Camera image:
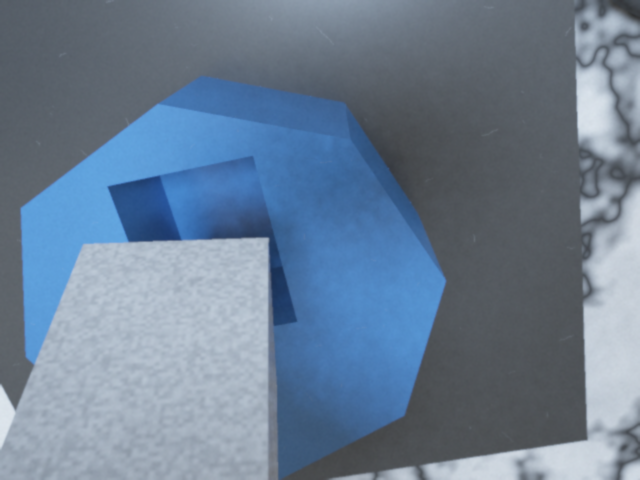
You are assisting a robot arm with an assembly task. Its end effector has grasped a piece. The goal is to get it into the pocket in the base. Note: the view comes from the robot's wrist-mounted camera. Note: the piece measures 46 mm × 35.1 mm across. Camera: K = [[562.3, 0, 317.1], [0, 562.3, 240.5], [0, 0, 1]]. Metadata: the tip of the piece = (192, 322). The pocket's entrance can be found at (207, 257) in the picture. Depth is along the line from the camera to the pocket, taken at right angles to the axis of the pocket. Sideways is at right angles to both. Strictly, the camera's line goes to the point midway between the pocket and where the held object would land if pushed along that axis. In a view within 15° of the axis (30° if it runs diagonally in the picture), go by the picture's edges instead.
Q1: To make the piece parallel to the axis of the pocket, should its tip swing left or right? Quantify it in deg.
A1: right, 11°

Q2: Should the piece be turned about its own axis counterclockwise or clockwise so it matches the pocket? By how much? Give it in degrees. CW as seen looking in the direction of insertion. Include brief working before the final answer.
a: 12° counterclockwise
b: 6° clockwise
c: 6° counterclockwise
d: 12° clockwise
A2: Across its tip, its midline runs from (110, 326) to (272, 319)
Matched to the pocket, that would run from (115, 337) to (270, 307)
So it's rolled about 12° clockwise
Answer: a

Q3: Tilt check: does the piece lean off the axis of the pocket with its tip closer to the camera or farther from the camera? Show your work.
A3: Tip at (192, 322)
30 mm back along its center line: (174, 448)
If it were straight, that would be at (153, 417)
The difference has a component of 27.5 px farther from the camera
At about 4.46 px/mm, that's 27.5 / 4.46 = 6.2 mm
Its tail end leans asin(6.2 / 30) = 12° that way, so its tip points closer to the camera
Answer: closer

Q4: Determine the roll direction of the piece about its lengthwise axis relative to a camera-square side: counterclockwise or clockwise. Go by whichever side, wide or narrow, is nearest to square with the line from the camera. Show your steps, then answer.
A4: Across its tip, its midline runs from (110, 326) to (272, 319)
Square to the camera, that would run from (108, 313) to (271, 331)
So it's rolled about 13° counterclockwise
Answer: counterclockwise

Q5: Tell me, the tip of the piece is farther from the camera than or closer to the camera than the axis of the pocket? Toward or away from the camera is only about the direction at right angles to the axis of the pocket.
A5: closer

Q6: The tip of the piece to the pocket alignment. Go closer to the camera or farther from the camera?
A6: farther
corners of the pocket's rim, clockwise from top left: (107, 186), (253, 155), (297, 321), (167, 345)
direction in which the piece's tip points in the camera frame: [-0.07, -0.63, 0.78]
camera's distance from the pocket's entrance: 15.9 cm
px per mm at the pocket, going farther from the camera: 3.2
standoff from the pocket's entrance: 35.8 mm
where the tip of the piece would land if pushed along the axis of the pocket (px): (220, 253)
